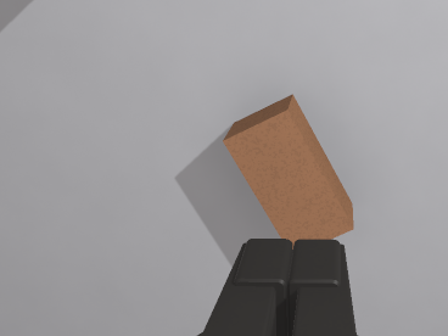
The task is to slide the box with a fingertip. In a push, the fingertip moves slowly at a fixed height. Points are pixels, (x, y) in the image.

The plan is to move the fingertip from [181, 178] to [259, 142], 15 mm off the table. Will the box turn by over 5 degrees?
Yes
